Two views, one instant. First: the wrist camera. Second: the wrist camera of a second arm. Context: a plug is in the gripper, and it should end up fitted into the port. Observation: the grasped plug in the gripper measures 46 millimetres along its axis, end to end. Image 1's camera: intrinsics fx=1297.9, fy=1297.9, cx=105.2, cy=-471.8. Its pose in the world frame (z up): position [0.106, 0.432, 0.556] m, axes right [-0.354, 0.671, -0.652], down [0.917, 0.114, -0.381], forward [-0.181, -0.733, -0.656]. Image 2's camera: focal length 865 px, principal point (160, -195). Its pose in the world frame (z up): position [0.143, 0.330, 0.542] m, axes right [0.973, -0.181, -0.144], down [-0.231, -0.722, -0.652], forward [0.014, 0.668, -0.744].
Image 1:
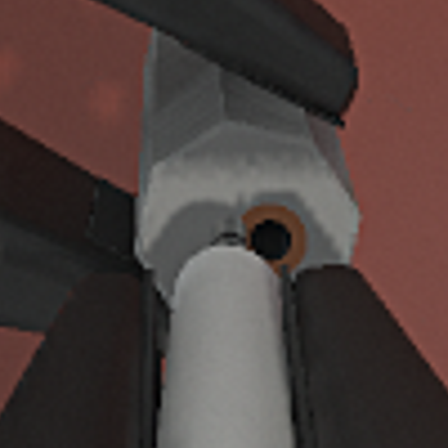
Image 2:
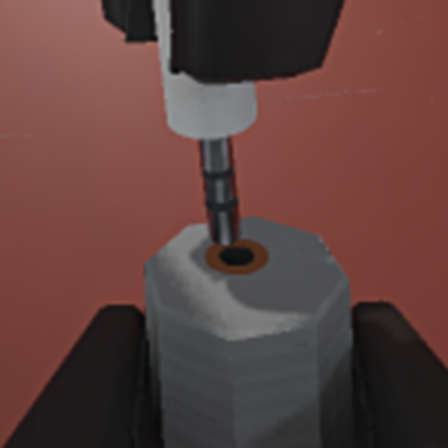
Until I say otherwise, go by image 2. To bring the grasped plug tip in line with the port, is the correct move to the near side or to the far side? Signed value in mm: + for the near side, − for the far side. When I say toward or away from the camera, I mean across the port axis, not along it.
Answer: -5.1

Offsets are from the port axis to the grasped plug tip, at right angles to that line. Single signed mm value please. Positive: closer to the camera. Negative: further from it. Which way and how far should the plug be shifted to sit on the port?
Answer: -5.1

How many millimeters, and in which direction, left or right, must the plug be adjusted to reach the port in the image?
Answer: 1.1 mm, right

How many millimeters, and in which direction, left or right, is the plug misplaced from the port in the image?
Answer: 1.1 mm, left

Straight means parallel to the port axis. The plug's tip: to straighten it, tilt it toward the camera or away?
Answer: Toward, by 5.2°.

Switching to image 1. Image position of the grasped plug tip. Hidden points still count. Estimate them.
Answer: (230, 232)

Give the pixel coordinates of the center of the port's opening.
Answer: (270, 240)

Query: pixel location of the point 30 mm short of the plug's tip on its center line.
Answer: (225, 411)

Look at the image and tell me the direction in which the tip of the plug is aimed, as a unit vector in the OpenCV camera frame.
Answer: [0.11, 0.11, 0.99]

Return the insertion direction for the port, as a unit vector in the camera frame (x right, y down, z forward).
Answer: [0.05, 0.02, 1.00]

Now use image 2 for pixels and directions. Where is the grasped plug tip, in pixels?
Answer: (225, 238)

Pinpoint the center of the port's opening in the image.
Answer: (236, 256)

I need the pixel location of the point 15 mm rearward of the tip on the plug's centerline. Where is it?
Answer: (211, 106)

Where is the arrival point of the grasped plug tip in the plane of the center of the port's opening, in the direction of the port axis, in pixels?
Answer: (227, 283)

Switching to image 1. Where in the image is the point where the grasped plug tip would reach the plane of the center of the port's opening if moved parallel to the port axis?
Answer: (228, 206)
